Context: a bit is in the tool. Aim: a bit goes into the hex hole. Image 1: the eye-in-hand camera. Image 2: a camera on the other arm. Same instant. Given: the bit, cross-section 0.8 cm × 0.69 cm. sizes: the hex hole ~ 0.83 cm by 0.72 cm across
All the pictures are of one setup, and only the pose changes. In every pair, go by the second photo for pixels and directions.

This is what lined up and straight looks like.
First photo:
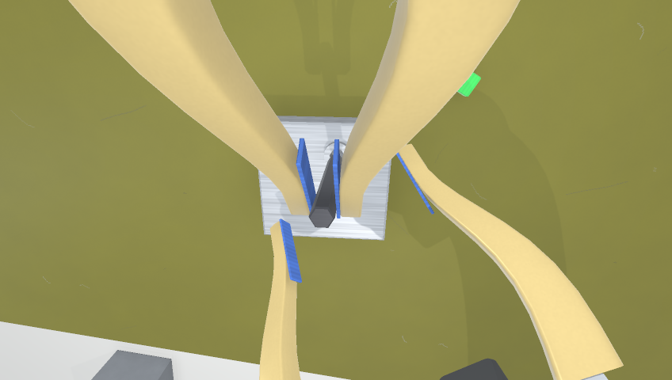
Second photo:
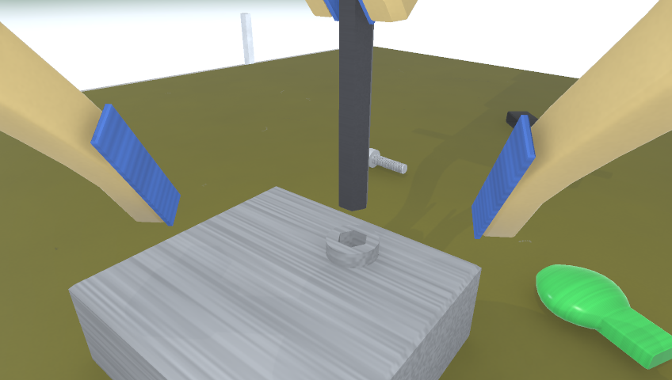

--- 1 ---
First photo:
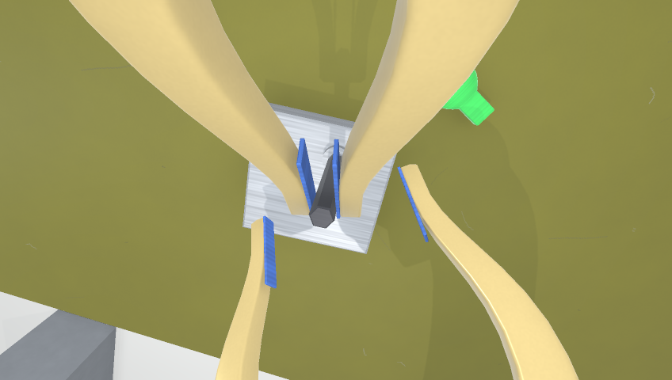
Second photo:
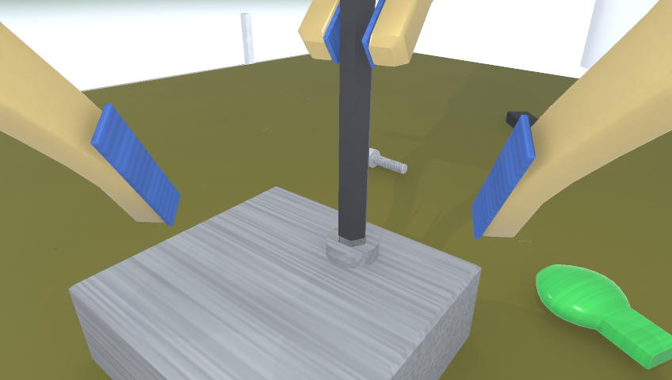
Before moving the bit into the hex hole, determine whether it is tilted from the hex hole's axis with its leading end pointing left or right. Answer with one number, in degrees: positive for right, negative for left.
0
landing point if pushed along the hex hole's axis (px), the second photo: (352, 238)
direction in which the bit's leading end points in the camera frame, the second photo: [-0.01, 0.89, 0.45]

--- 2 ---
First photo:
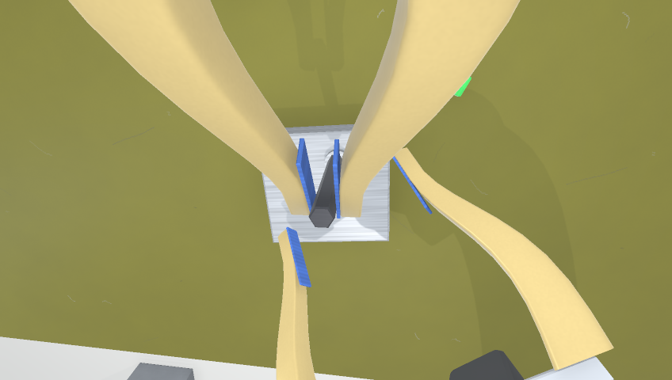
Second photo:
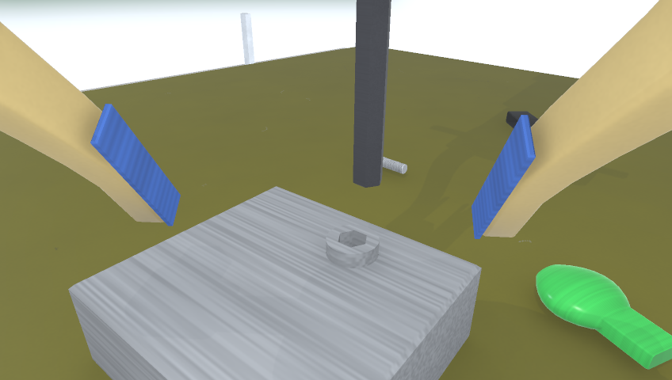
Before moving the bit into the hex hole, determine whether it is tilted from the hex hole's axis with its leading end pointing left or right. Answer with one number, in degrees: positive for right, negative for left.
0
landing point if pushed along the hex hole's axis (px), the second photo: (365, 230)
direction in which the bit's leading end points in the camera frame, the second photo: [0.00, 0.89, 0.45]

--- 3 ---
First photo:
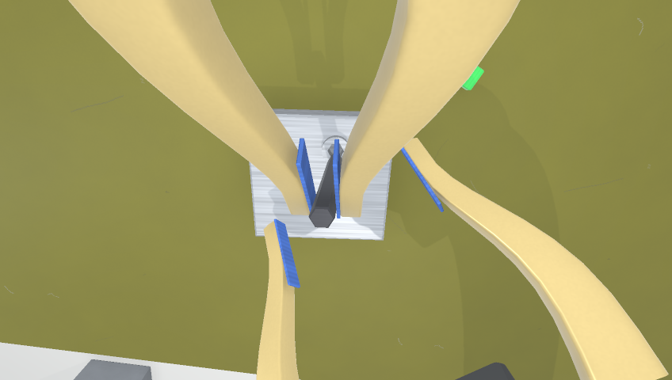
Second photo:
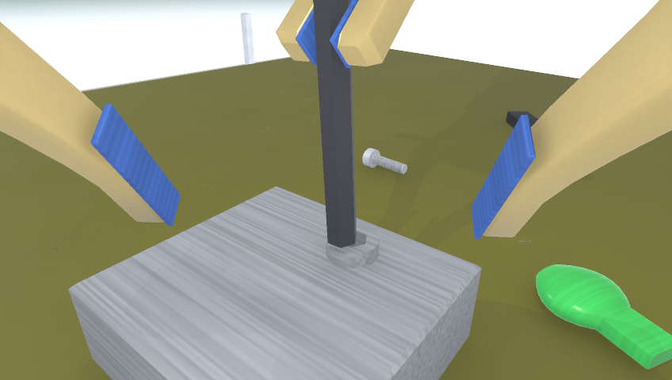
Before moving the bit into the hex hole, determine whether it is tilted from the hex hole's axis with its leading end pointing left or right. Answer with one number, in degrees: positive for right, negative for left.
+3
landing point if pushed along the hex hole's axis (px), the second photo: (342, 246)
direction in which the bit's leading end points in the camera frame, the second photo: [0.04, 0.90, 0.42]

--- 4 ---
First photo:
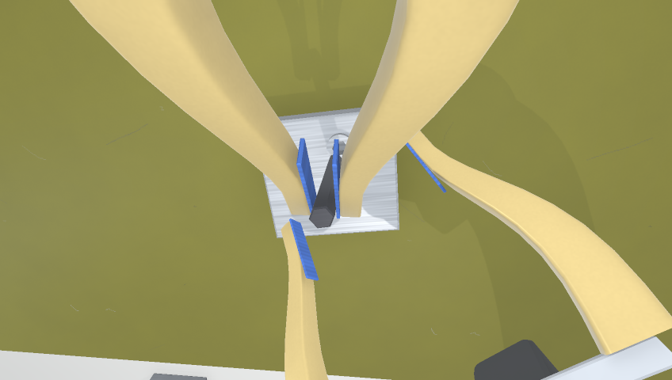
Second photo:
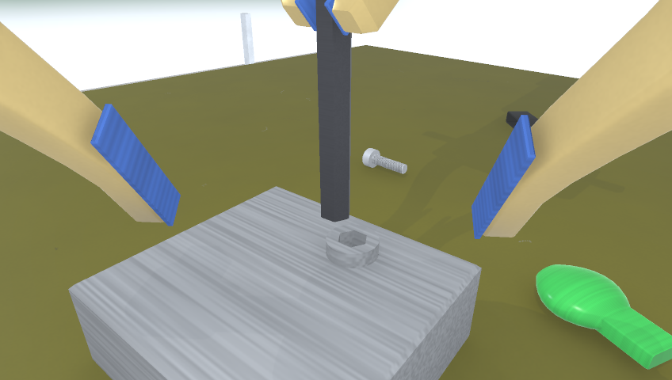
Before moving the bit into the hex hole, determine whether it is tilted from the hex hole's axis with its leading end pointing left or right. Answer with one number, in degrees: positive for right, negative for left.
0
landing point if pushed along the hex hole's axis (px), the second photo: (335, 243)
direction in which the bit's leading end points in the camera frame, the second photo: [0.00, 0.89, 0.45]

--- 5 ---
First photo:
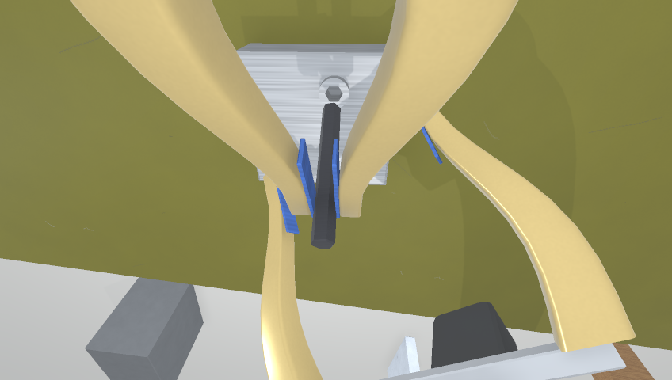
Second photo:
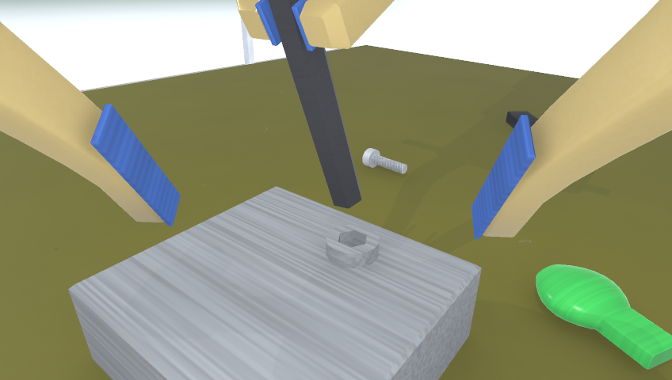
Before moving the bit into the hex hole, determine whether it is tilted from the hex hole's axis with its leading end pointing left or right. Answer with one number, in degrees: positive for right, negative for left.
+11
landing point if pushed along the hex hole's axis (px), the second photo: (346, 242)
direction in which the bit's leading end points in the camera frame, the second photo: [0.21, 0.69, 0.69]
